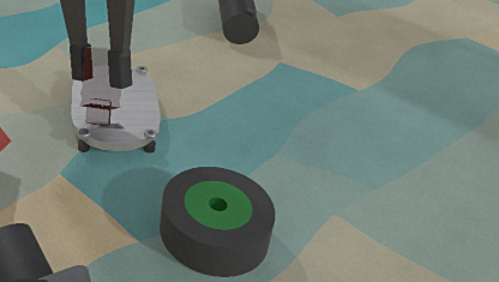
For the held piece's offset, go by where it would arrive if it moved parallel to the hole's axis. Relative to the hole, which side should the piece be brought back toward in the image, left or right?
Right

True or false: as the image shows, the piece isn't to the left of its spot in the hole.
False

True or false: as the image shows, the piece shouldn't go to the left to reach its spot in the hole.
True

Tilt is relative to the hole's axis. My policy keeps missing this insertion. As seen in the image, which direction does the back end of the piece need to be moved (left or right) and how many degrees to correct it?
Left, 3 degrees

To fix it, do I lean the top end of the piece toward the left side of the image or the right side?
Left side

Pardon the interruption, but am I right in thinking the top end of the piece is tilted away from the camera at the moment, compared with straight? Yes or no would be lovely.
Yes

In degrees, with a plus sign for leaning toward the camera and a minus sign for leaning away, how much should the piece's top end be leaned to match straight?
+28°

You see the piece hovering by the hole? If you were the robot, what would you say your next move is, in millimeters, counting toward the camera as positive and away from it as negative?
-3 mm
